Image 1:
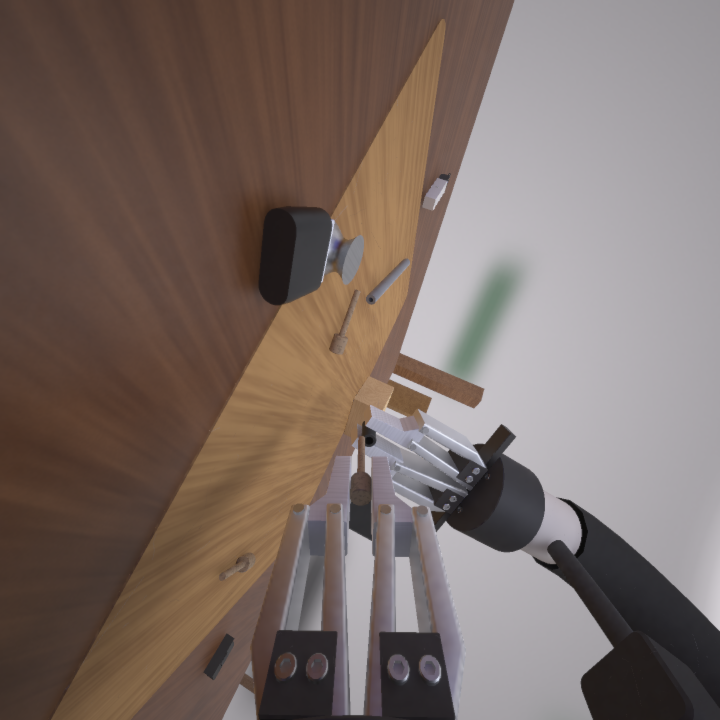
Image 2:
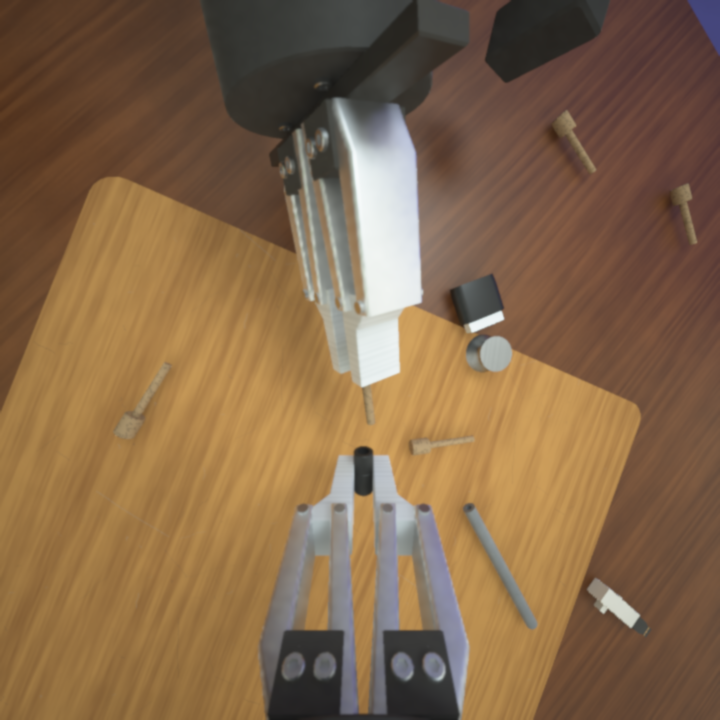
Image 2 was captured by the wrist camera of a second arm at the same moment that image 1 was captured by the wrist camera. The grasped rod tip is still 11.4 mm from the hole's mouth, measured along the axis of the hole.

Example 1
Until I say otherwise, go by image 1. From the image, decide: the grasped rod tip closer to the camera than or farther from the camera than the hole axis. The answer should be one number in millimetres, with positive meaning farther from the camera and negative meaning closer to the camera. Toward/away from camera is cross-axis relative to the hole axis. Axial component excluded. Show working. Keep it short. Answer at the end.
Image 1: leading end at [361, 438], hole at [368, 440]
Image 2: leading end at [371, 422], hole at [363, 451]
Let g be the gap along the axis, d the offset away from image 1's camera, and s the offset to the right in image 1
s ≈ -4.7 mm
In image 1 it looks -1.3 mm out along the axis: 0.48 g + 0.88 d + 0.02 s = -1.3
In image 2 it looks 14.0 mm out along the axis: 0.82 g - 0.31 d - 0.48 s = 14.0
Solving: g = 11.4 mm, d = -7.6 mm
Final answer: -7.6

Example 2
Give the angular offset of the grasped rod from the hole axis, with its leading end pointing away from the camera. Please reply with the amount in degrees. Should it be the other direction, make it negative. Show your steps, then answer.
If it were straight, the grasped rod would be seen about 28° from end-on
It's seen about 36° from end-on
Its tail end leans 36 - 28 = 8° farther from the camera, so its leading end points closer to the camera
Final answer: -8
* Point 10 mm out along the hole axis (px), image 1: [369, 448]
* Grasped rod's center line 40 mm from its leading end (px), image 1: [360, 487]
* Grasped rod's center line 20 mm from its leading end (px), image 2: [366, 388]
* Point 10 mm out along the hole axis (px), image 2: [363, 433]
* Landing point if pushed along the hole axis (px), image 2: [370, 442]
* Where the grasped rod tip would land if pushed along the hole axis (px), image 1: [362, 430]
